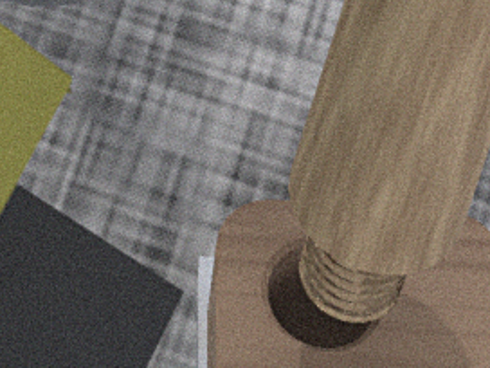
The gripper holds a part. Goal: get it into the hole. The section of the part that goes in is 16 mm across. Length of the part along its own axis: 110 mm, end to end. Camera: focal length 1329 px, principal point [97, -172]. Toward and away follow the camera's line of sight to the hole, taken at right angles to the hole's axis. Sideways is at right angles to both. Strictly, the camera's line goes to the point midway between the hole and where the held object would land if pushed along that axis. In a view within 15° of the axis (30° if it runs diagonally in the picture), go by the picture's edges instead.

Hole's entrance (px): [322, 292]
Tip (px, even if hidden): [348, 277]
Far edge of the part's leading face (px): [358, 239]
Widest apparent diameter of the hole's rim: 112 px
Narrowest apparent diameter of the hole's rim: 98 px
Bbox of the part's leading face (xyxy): [302, 236, 396, 321]
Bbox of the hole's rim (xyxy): [268, 242, 376, 345]
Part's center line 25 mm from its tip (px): [380, 181]
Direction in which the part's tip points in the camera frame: [-0.06, 0.76, 0.64]
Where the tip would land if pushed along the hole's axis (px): [344, 293]
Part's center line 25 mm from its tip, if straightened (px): [372, 193]

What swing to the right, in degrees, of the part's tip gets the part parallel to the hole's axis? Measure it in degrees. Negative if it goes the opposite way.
1

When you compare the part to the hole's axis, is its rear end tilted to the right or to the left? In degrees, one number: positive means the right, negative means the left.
1

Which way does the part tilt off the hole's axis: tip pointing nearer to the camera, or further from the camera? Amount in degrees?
Nearer, 5°

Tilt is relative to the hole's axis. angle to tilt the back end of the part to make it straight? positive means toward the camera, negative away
+5°
